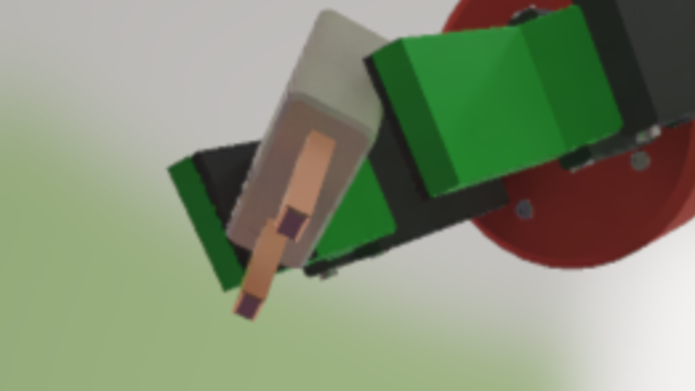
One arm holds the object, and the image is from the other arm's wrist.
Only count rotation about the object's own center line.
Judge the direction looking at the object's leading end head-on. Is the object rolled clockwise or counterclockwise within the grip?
counterclockwise

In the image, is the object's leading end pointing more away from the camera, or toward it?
toward

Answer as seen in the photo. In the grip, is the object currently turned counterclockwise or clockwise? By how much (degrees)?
counterclockwise, 27°

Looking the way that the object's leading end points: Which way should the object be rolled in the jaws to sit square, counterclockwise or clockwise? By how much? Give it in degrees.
counterclockwise, 27°
